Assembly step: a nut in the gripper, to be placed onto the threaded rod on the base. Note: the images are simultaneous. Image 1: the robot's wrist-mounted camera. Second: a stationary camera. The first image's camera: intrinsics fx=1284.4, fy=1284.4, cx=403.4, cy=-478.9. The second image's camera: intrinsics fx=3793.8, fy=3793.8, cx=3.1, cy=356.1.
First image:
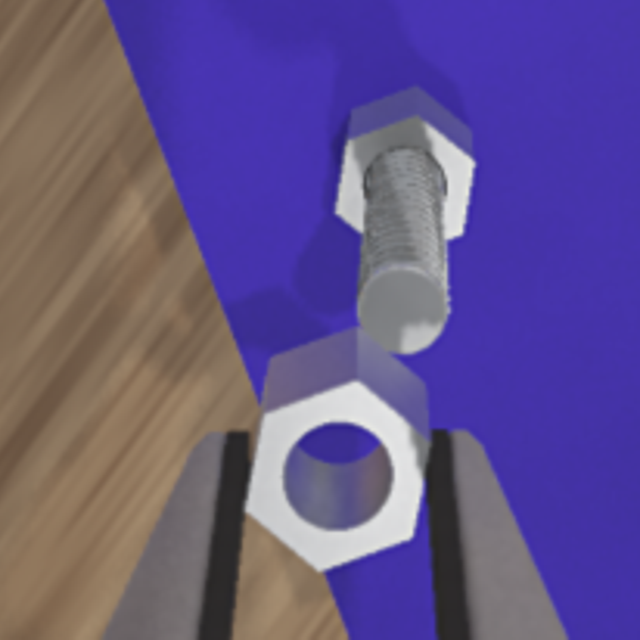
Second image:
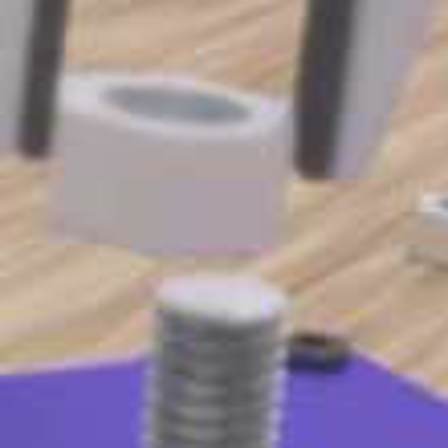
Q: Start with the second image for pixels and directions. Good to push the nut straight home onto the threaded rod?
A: Not yet. Tilt the nut's rear end 3 degrees left, pivoting on its leading end. Shift the nut 3.8 mm right and 5.9 mm to the far side. Then slide it straight on.
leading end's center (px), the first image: [339, 412]
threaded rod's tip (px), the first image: [402, 311]
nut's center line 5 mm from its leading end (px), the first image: [338, 458]
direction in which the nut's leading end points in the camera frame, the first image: [-0.04, -0.02, 1.00]
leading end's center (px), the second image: [160, 224]
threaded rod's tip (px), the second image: [222, 293]
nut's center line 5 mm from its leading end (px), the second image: [171, 136]
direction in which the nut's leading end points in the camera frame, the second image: [-0.12, 0.95, 0.30]
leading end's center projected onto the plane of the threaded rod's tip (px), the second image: [152, 318]
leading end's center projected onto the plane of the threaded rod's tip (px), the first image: [343, 367]
